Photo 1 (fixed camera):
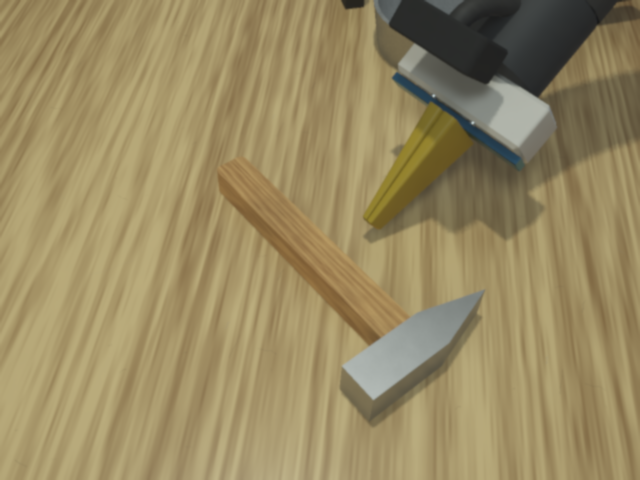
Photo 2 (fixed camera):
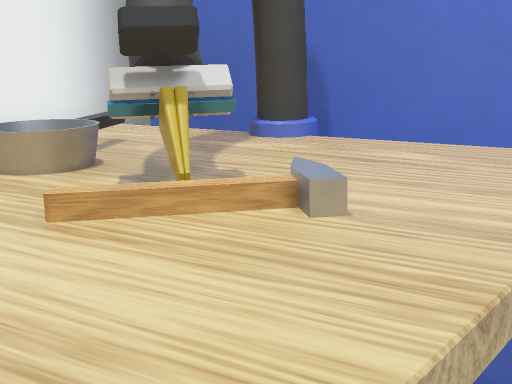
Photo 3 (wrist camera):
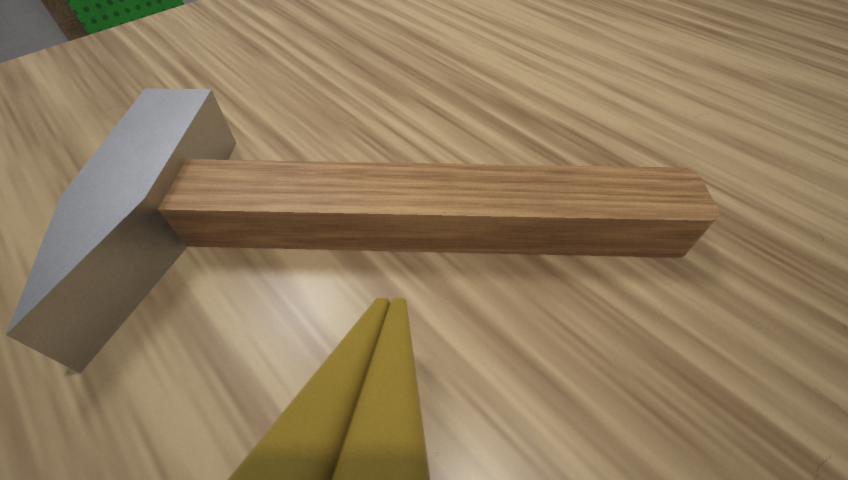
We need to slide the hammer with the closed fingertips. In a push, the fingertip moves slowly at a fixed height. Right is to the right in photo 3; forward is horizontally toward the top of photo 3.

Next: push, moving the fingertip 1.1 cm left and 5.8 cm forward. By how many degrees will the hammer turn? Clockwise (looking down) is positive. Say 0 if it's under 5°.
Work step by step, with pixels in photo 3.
The push goes from (391, 327) to (368, 179).
In photo 3, it goes mostly up.
The center of mass is at (178, 190).
The push's line passes right of the center of mass.
Pushing up, right of the center of mass, turns it counterclockwise.
Answer: -19

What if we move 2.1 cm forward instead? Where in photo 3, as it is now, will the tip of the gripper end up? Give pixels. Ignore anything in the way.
(394, 264)

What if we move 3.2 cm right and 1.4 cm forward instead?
(501, 284)

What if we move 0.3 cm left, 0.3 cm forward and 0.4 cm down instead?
(381, 323)
